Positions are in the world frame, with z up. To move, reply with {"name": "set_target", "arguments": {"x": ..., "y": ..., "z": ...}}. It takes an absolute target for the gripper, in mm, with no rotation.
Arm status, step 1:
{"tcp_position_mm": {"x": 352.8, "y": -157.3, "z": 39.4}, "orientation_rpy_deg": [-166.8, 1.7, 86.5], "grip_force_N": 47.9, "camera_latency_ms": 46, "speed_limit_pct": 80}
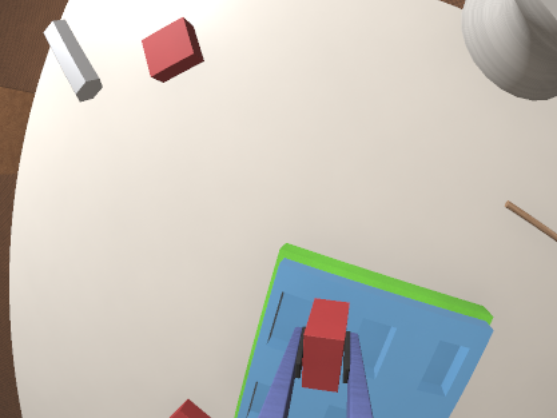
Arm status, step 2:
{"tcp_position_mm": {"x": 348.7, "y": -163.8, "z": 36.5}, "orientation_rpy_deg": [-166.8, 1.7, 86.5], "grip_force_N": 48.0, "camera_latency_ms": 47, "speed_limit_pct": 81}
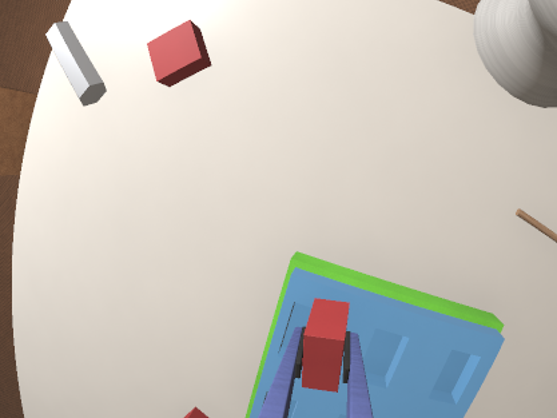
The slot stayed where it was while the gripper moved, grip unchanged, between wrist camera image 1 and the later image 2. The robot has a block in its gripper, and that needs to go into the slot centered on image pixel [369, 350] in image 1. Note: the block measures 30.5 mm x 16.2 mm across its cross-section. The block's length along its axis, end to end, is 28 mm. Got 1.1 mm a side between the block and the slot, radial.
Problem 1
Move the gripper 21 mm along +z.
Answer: {"name": "set_target", "arguments": {"x": 348.7, "y": -163.8, "z": 57.5}}
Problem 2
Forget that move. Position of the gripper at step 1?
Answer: {"x": 352.8, "y": -157.3, "z": 39.4}
